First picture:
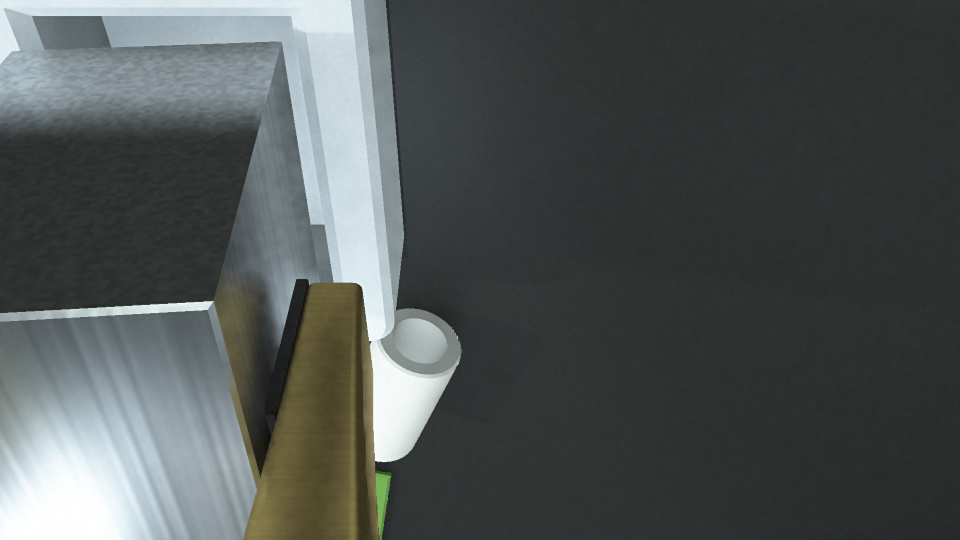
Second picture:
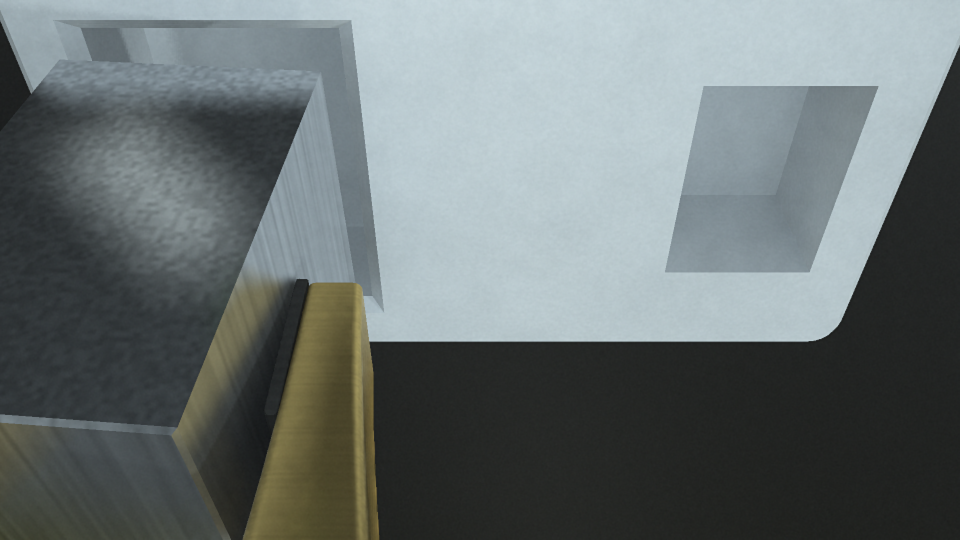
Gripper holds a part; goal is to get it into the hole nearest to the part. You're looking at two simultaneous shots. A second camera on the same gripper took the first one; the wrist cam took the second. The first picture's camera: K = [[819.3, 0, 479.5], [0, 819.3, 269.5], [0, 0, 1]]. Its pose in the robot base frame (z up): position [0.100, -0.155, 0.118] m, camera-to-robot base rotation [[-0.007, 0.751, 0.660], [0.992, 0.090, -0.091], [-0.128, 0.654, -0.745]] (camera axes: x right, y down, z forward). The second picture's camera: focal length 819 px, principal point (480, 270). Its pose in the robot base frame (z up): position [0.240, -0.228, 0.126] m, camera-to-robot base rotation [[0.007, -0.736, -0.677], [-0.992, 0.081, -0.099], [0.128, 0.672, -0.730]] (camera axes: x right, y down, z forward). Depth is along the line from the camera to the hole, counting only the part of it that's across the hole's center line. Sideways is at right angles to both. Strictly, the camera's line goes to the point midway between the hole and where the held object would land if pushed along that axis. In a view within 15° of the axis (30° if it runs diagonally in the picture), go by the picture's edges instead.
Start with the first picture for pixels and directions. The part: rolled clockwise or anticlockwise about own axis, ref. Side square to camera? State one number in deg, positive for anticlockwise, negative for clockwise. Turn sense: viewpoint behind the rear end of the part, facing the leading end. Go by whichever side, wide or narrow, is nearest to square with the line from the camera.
27

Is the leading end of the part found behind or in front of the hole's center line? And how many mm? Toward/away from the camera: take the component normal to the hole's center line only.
behind, 0.2 mm

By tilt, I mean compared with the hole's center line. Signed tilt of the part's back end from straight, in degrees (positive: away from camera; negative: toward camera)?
-5°

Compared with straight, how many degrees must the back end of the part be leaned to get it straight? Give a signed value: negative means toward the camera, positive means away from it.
+5°

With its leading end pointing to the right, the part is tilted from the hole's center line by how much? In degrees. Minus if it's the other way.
-3
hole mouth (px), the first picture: (200, 180)
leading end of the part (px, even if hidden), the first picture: (191, 205)
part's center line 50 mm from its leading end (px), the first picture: (86, 509)
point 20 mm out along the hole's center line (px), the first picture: (158, 272)
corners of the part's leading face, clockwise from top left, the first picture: (18, 52), (279, 43), (323, 322), (122, 334)
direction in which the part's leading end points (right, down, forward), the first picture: [-0.09, -0.61, 0.78]
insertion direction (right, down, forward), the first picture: [0.00, -0.66, 0.75]
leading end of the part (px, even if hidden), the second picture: (233, 210)
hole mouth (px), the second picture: (243, 188)
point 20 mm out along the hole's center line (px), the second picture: (209, 283)
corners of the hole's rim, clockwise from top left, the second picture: (74, 35), (336, 35), (371, 304), (171, 304)
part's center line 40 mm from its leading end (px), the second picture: (121, 462)
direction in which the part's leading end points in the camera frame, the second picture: [0.09, -0.71, 0.69]
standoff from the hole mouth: 5.5 mm
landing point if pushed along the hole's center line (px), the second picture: (241, 186)
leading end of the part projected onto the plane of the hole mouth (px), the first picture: (201, 182)
